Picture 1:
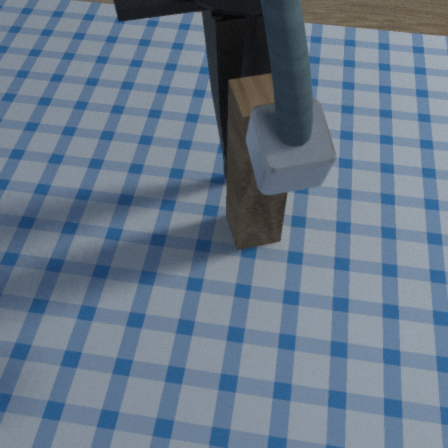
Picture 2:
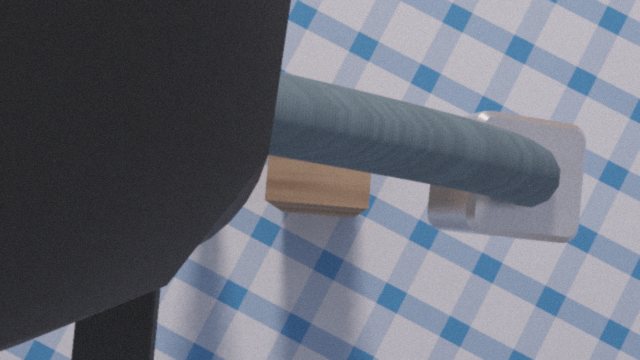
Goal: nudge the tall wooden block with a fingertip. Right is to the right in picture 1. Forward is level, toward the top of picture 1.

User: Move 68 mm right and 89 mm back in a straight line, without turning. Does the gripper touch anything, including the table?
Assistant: Yes
